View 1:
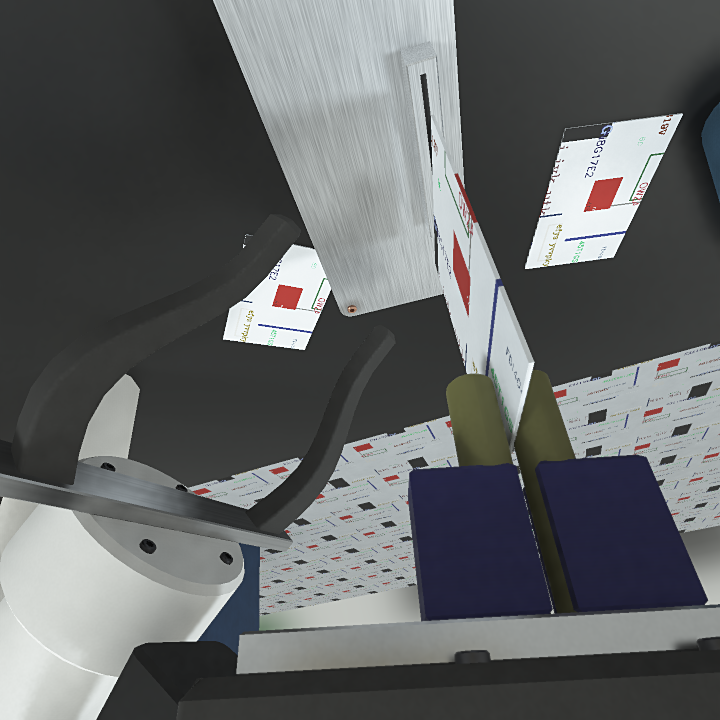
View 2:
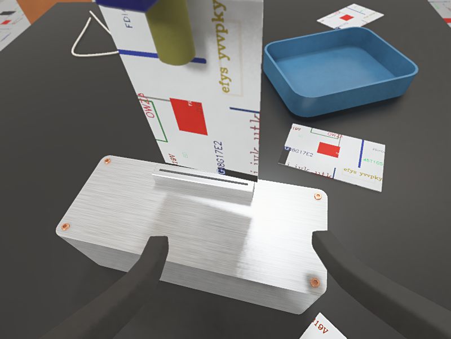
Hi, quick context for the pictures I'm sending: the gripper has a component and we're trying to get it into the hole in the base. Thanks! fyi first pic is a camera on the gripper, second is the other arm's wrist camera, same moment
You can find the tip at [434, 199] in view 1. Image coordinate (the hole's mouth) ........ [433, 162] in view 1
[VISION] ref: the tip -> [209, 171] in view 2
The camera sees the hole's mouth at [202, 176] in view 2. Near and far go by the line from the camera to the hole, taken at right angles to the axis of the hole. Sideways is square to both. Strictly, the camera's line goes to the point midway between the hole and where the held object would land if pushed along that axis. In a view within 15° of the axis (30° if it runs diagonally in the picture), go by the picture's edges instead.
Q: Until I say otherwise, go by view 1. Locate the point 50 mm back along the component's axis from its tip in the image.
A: [472, 313]

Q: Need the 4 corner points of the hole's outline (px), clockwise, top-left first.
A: [420, 77], [426, 75], [443, 227], [438, 228]

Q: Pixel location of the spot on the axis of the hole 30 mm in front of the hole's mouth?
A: [455, 221]

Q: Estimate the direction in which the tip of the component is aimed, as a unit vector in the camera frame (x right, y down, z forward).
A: [-0.09, -0.79, 0.61]

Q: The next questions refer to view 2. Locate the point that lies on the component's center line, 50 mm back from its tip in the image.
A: [193, 97]

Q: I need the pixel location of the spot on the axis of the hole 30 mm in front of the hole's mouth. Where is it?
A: [195, 141]

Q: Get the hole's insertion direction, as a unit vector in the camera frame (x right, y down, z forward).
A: [0.05, 0.60, 0.80]

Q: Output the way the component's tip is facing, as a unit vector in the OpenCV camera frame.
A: [0.08, 0.59, 0.80]

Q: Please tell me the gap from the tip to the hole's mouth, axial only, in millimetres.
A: 10.0 mm

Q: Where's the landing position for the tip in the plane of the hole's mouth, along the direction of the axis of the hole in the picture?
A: [211, 181]

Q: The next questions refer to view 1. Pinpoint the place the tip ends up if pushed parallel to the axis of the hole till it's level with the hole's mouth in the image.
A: [428, 181]

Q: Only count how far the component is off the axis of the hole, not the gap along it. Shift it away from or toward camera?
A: Toward

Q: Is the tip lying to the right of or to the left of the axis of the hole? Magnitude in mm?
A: Left, 3.5 mm

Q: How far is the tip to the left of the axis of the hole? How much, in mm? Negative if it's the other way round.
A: 3.5

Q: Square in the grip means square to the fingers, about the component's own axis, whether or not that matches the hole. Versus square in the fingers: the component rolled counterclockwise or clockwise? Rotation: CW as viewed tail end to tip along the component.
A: Counterclockwise

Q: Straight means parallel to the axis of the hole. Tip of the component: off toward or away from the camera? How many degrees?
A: Away, 2°

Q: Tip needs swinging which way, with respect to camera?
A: Toward the camera.

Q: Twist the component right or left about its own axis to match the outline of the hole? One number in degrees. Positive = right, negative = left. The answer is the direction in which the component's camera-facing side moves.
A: -5

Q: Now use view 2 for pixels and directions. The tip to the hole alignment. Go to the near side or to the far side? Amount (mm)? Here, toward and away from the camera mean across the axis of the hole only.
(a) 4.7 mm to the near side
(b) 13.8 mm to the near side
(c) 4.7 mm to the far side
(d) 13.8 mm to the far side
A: c

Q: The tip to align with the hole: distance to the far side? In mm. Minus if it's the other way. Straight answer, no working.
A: 4.7

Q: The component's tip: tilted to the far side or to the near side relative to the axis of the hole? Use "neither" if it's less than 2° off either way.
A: neither
